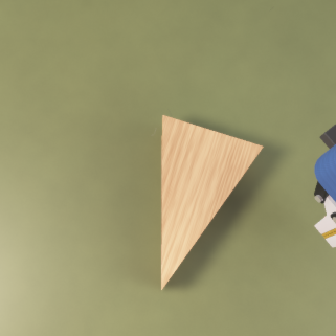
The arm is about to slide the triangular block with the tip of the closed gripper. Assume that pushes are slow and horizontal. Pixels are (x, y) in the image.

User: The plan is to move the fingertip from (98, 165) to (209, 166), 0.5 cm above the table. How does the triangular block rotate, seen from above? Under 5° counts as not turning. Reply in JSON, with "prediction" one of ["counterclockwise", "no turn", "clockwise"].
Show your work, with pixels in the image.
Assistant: In the image, it goes mostly right.
The center of mass is at (194, 185).
The push's line passes above the center of mass.
Pushing right, above the center of mass, turns it clockwise.
Answer: {"prediction": "clockwise"}
